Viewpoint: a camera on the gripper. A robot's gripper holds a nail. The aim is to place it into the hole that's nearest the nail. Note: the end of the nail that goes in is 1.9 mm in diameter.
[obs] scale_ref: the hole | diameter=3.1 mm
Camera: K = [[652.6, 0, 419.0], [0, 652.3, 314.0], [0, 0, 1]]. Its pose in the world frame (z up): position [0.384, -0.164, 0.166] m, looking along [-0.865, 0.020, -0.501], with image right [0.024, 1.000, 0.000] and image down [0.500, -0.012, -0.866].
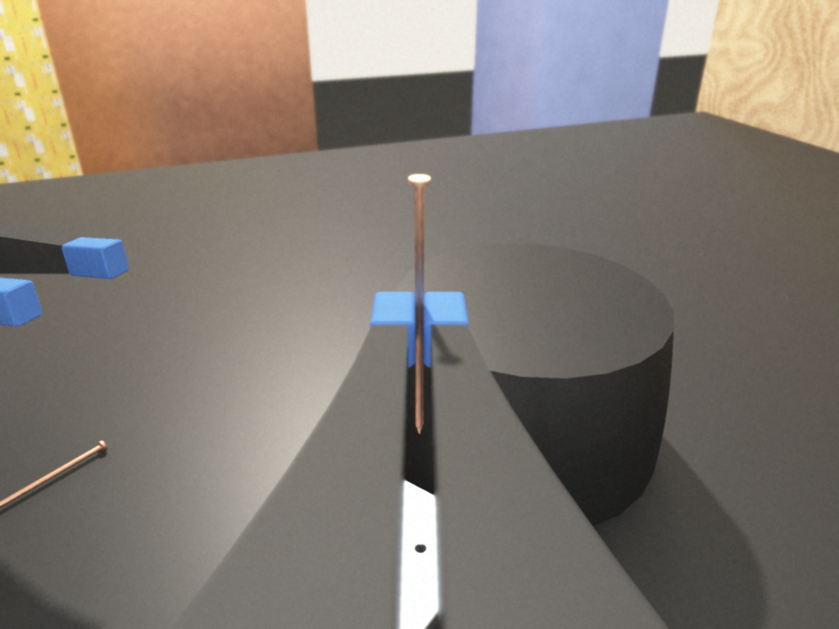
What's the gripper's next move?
It's lined up and straight, so slide it straight in.
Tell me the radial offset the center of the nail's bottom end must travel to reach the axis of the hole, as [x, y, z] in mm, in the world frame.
[-0.3, 0.3, 0.0]
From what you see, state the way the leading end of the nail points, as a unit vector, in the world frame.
[0.00, 0.00, -1.00]
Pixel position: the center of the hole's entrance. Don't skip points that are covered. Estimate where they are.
x=420, y=548
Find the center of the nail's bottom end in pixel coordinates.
x=419, y=433
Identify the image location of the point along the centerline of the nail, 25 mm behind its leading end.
x=419, y=345
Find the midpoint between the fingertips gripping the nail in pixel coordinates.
x=419, y=312
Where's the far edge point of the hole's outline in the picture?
x=420, y=543
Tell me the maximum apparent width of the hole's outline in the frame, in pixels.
11
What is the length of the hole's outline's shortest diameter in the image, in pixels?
9
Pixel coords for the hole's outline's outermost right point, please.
x=426, y=548
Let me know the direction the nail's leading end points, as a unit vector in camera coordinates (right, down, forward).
[0.00, 0.87, 0.50]
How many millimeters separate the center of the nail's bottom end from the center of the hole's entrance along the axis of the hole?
40.6 mm
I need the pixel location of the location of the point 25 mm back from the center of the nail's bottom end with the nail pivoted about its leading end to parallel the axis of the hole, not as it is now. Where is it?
x=419, y=345
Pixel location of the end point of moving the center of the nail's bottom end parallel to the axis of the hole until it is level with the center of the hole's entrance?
x=419, y=548
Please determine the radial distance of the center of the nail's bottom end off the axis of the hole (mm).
0.4
